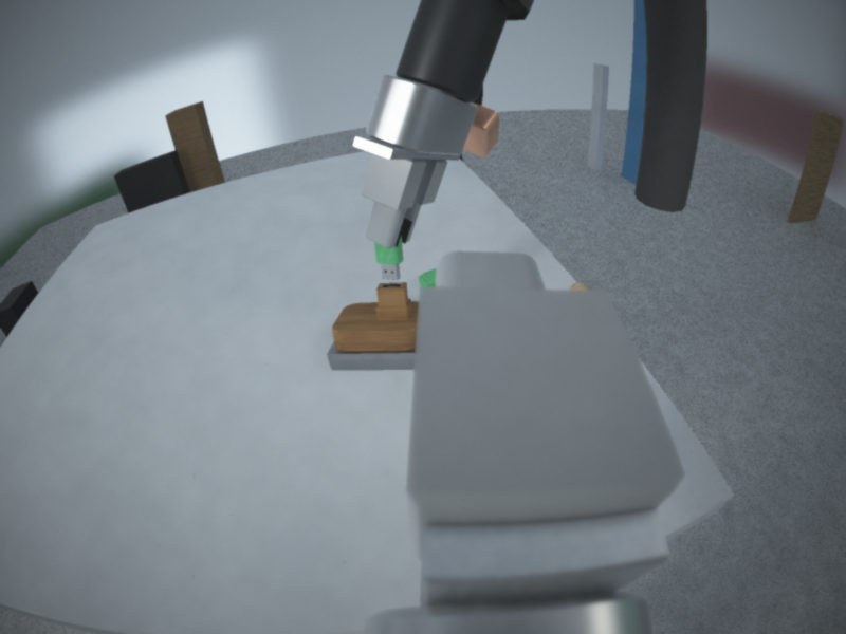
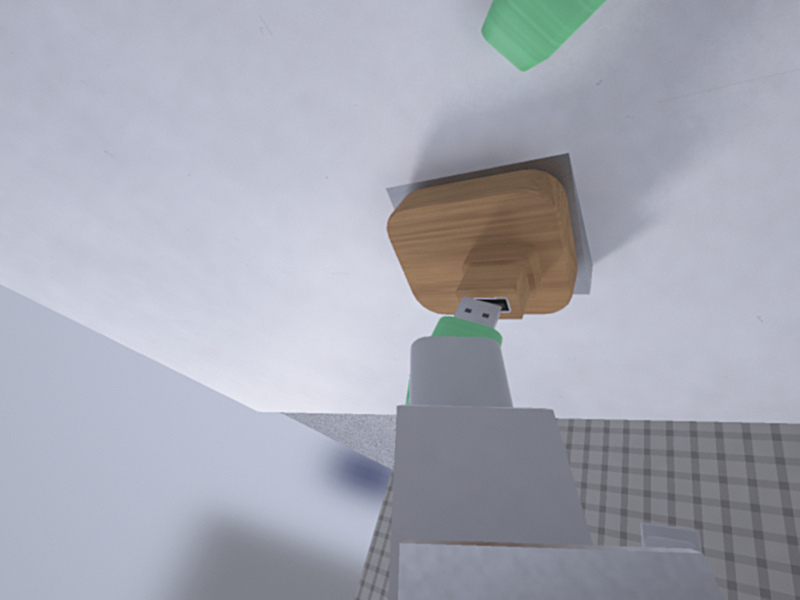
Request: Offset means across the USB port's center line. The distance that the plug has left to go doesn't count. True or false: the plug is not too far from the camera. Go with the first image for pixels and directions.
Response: False
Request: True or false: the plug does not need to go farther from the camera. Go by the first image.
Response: True
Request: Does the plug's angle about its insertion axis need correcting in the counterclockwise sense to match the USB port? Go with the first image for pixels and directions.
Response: Yes.
